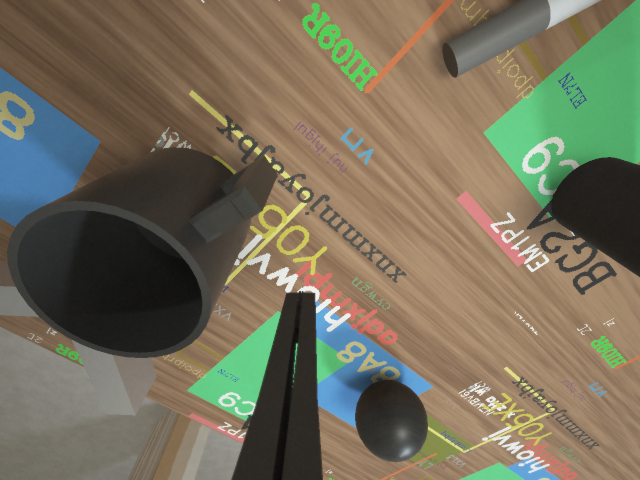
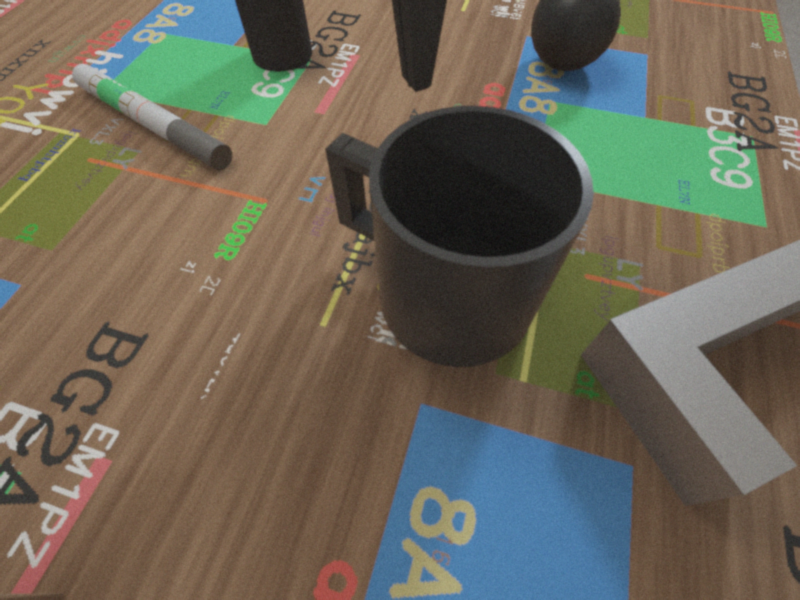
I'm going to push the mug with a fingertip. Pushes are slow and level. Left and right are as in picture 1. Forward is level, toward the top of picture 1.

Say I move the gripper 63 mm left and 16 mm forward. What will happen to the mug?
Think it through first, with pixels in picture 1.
The push goes from (301, 298) to (154, 268).
In picture 1, it goes mostly left.
The center of mass is at (173, 230). Projected to the push's height, it's at (140, 266).
The push's line passes through the center of mass.
Pushing left, through the center of mass, slides it with almost no turn.
Answer: It slides along with almost no turn.

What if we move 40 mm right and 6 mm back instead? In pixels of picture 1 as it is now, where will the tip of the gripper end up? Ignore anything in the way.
(387, 309)

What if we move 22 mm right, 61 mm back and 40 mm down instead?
(341, 331)

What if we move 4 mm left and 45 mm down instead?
(300, 248)

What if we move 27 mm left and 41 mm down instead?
(259, 250)

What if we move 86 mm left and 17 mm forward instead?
(99, 265)

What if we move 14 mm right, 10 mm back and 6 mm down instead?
(331, 306)

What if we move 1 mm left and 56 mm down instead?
(305, 238)

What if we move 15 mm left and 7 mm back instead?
(269, 308)
